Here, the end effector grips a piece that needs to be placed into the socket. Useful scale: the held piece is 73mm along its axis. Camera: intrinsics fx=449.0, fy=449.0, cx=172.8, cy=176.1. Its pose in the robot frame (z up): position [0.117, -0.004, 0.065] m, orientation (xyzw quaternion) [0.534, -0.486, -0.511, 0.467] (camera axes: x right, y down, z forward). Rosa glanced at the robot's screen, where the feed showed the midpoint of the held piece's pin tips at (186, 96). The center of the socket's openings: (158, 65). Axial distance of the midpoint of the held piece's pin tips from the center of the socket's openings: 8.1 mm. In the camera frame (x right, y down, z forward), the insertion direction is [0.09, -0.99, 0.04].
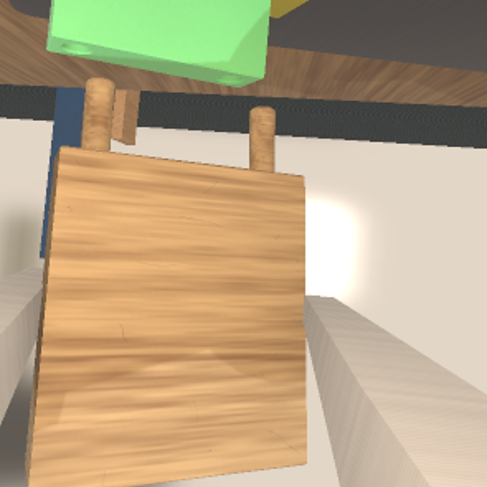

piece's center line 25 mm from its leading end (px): (181, 210)
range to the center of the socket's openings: 10.8 cm
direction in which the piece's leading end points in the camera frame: [0.05, -0.98, 0.18]
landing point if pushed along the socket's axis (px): (190, 59)
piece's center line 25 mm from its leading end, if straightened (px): (176, 210)

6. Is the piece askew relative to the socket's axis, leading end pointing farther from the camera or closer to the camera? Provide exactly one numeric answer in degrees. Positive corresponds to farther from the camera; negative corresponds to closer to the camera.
8

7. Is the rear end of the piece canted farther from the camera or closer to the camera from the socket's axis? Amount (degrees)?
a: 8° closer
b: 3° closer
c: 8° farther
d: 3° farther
a

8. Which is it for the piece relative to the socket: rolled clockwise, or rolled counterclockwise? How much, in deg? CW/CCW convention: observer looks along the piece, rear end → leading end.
1° counterclockwise

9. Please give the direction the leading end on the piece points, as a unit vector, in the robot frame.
[-0.14, 0.04, -0.99]

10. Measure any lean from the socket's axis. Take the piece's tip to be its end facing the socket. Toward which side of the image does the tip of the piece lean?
Left

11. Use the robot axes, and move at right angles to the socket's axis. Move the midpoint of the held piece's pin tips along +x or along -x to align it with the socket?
-x

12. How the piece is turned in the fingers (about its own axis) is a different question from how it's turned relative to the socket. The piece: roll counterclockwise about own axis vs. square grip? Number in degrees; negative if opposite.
-21

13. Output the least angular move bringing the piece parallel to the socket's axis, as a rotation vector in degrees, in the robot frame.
[-3, -8, 0]

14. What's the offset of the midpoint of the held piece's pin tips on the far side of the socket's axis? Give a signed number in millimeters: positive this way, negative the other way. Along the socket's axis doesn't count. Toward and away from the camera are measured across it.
-7

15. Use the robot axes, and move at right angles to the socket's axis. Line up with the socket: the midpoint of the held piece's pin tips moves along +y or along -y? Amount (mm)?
7 mm +y
